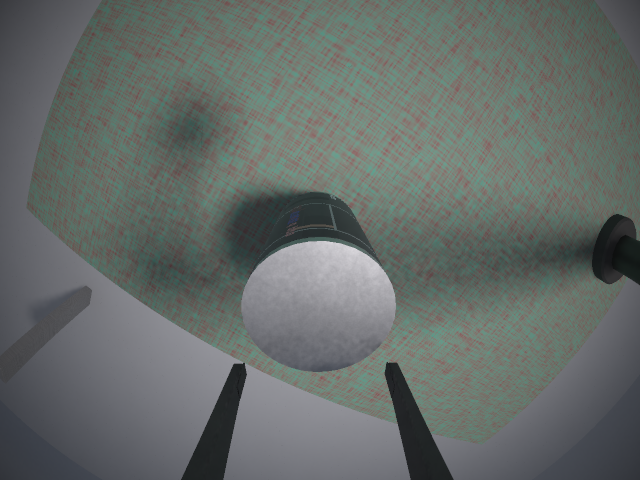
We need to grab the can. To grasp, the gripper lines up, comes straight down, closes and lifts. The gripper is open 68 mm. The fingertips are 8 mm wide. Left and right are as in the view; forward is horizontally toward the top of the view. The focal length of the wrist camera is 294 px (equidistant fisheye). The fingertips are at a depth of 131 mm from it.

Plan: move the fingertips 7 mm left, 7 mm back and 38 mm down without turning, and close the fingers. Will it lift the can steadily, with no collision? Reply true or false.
false

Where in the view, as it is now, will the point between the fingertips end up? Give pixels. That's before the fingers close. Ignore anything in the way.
(304, 335)

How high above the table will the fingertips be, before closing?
83 mm
